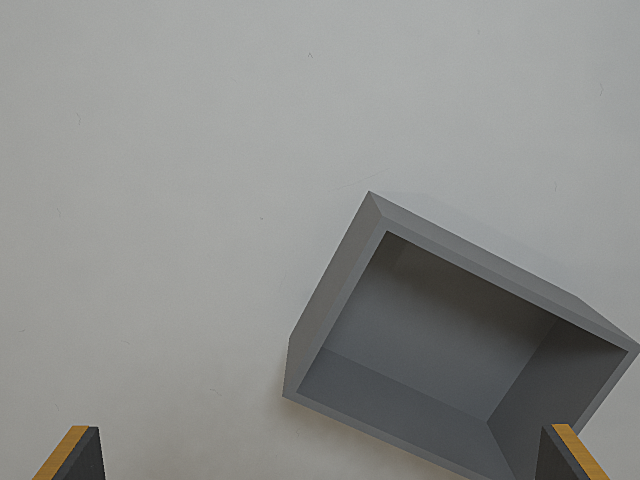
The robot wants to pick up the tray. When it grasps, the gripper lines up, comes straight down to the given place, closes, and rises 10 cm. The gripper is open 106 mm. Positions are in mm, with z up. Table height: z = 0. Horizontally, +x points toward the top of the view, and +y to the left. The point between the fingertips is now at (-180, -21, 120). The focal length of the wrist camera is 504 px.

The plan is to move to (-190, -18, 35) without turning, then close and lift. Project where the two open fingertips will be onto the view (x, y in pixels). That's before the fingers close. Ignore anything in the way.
(184, 340) and (440, 340)

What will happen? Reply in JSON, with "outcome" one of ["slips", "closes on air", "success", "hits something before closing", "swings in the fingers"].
{"outcome": "success"}
